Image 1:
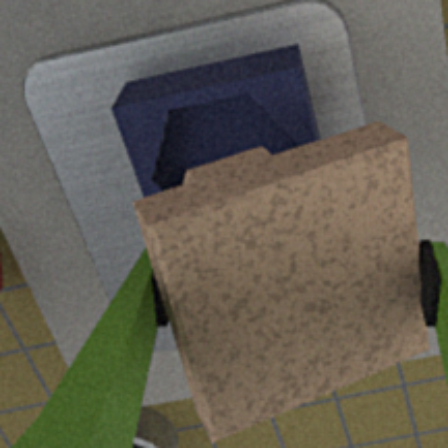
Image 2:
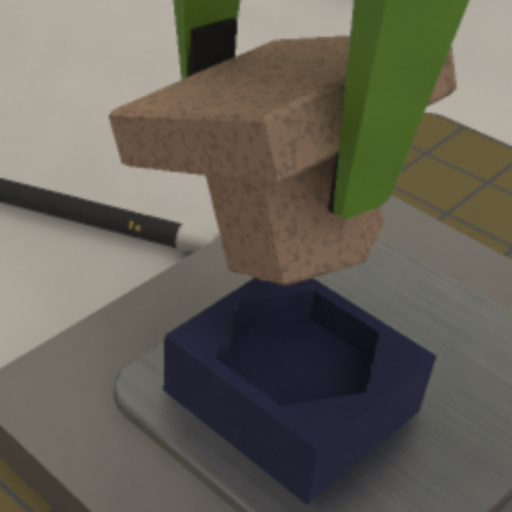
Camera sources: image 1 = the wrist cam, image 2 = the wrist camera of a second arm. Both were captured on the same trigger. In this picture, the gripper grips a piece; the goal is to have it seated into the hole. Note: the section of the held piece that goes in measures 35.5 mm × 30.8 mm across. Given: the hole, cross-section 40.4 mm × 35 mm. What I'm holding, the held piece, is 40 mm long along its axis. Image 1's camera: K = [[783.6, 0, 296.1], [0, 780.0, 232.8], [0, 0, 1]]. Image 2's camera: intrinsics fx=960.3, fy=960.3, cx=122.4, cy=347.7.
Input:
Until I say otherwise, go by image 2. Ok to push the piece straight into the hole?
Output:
No. Swing the piece's back end 19° right and 15° closer to the camera, pivoting on its leading end. Roll it 3° counterclockwise, as seen from its back end. Shift the piece 4.4 mm closer to the camera. Then guide it straight in.
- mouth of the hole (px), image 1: (226, 164)
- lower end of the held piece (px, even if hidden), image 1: (237, 216)
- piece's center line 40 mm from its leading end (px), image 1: (307, 296)
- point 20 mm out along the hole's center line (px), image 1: (219, 200)
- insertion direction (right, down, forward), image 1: [0.00, -0.50, 0.86]
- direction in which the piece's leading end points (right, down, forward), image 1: [-0.40, -0.40, 0.83]
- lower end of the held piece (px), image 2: (306, 252)
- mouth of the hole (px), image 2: (298, 345)
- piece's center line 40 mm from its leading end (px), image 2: (270, 74)
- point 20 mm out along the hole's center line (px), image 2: (309, 281)
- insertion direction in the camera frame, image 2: [0.01, 0.71, 0.71]
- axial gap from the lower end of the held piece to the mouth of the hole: 24.4 mm
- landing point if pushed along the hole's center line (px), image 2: (294, 331)
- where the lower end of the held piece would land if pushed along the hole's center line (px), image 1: (243, 171)
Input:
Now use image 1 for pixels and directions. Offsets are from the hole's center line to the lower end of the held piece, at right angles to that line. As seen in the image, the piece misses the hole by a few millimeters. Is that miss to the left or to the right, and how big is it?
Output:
To the right, 4.5 mm
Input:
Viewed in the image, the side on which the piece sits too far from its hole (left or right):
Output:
Right
